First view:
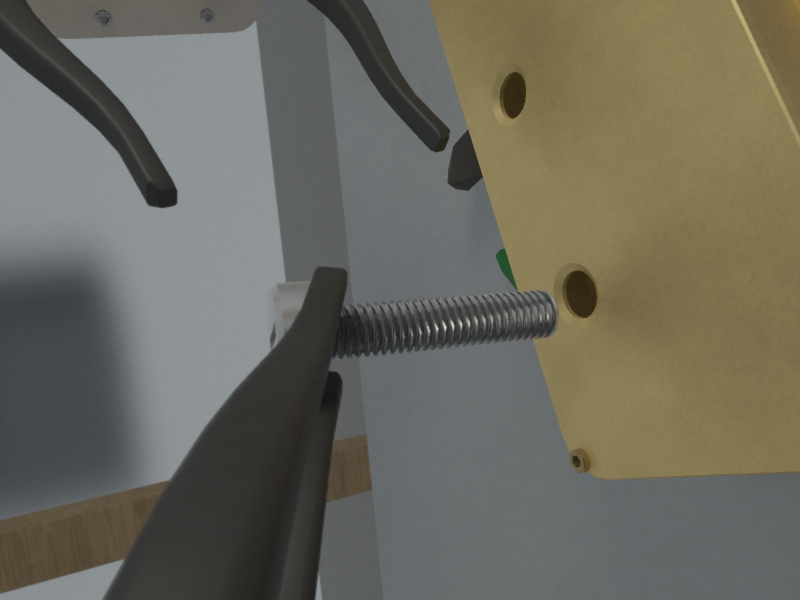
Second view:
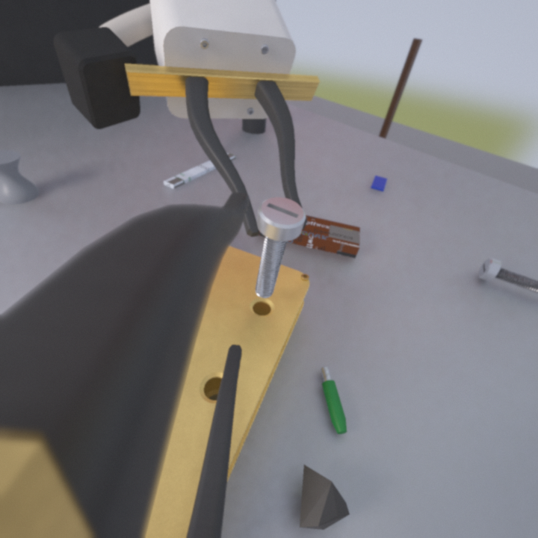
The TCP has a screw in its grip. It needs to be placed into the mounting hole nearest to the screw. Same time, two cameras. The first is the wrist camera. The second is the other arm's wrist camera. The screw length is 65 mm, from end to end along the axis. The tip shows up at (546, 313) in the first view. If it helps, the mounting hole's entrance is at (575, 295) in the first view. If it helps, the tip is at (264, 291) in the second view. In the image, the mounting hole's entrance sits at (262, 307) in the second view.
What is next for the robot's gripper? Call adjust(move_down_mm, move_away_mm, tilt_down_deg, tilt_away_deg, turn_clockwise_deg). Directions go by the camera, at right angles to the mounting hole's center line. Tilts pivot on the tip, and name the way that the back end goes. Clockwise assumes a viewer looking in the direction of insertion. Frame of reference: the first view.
adjust(-3.4, 2.1, 4, -5, 0)
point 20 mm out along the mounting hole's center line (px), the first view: (509, 305)
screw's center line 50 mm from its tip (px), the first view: (344, 331)
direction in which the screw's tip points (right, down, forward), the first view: [0.95, -0.07, 0.29]
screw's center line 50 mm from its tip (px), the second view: (277, 234)
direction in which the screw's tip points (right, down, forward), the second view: [-0.15, 0.64, 0.75]
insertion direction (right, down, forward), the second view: [-0.11, 0.73, 0.68]
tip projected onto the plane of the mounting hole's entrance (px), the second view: (262, 302)
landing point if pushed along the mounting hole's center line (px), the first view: (583, 307)
